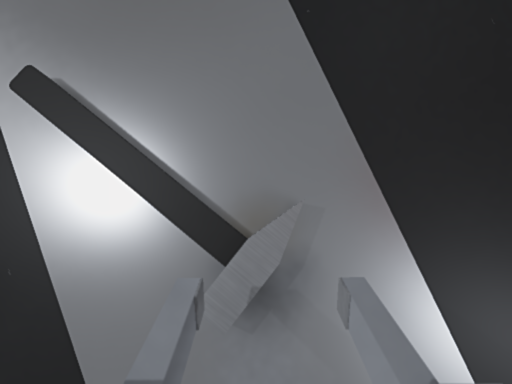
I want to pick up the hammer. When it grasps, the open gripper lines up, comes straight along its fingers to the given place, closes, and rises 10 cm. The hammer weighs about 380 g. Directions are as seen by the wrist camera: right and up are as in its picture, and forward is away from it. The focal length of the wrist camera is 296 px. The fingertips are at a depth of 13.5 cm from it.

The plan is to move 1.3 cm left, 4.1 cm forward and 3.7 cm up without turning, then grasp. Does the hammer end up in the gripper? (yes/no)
no
